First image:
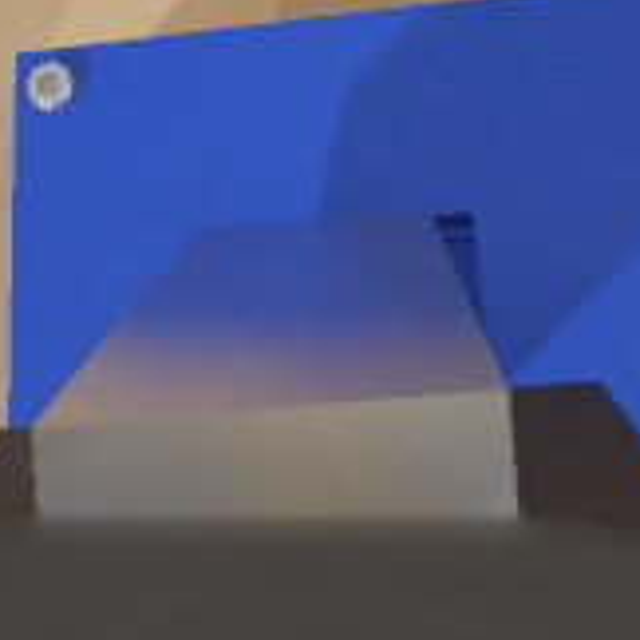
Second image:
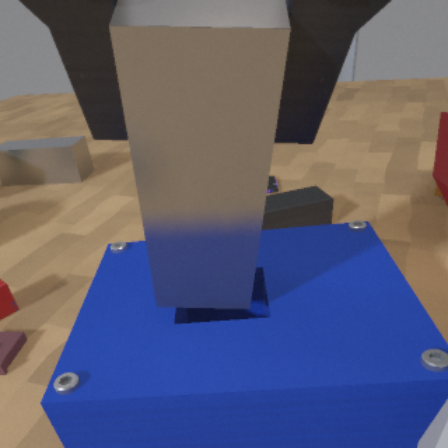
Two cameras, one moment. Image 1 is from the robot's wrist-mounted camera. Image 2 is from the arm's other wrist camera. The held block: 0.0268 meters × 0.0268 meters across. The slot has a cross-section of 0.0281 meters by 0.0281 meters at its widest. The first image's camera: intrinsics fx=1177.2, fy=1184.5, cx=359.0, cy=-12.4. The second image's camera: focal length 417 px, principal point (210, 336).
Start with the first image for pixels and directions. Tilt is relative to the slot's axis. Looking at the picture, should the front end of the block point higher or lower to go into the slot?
lower
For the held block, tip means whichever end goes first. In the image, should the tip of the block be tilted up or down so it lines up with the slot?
down
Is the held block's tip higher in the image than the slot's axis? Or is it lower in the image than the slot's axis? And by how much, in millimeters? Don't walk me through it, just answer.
Higher, 0.1 mm
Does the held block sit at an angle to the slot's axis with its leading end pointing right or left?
Left
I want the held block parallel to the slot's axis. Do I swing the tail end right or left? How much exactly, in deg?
Left, 8°
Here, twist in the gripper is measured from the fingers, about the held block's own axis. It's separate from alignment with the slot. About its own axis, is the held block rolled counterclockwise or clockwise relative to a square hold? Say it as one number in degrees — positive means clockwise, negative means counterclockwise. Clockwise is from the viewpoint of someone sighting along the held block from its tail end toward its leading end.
0
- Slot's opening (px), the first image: (368, 341)
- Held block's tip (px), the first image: (321, 337)
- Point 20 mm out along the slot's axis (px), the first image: (345, 332)
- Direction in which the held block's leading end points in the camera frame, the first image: [-0.01, 0.04, 1.00]
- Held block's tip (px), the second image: (204, 272)
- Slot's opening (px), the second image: (221, 293)
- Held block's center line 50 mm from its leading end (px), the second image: (203, 108)
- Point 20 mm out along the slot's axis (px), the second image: (215, 235)
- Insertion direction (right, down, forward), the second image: [0.10, 0.76, 0.64]
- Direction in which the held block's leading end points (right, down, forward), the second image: [-0.01, 0.54, 0.84]
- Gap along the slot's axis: 7.7 mm
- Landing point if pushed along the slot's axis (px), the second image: (207, 293)
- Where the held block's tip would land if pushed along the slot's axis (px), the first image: (331, 340)
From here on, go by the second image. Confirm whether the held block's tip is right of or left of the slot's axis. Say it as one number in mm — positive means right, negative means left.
-4.5
